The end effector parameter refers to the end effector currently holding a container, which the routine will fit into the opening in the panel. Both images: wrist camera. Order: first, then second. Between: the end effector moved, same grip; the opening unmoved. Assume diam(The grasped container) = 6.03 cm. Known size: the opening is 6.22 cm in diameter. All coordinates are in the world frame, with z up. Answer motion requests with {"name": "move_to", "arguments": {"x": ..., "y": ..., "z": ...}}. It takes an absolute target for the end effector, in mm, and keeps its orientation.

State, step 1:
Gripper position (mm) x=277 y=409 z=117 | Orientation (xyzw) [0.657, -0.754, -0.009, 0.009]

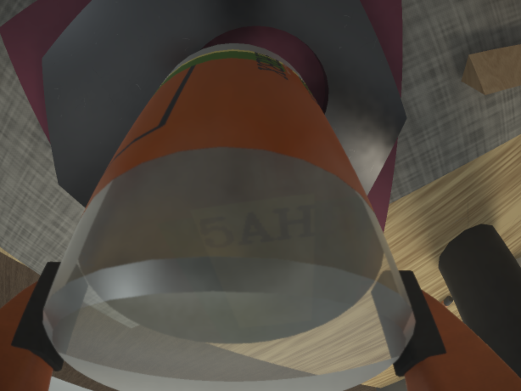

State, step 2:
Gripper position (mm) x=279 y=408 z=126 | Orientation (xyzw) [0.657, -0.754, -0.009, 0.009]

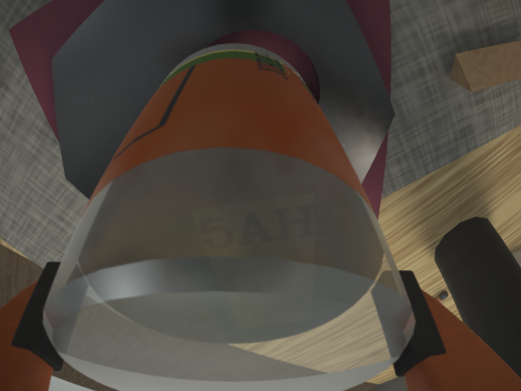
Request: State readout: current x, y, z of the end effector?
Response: x=279 y=408 z=126
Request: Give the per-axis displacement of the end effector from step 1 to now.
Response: x=2 y=-1 z=9
